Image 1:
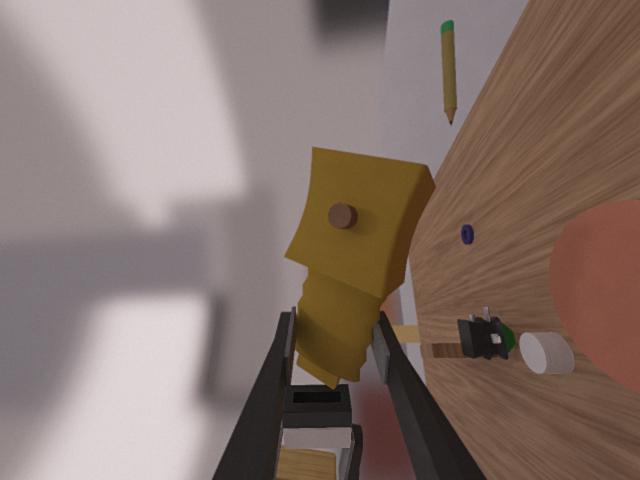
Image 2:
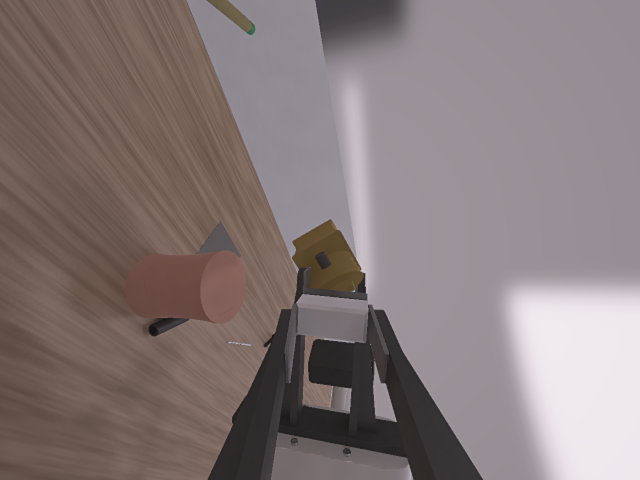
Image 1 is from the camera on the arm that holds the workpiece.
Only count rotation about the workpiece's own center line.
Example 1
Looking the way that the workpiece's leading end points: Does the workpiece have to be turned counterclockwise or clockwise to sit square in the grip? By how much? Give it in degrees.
Counterclockwise, 31°
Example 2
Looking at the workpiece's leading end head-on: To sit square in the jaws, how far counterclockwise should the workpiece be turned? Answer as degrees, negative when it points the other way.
-31
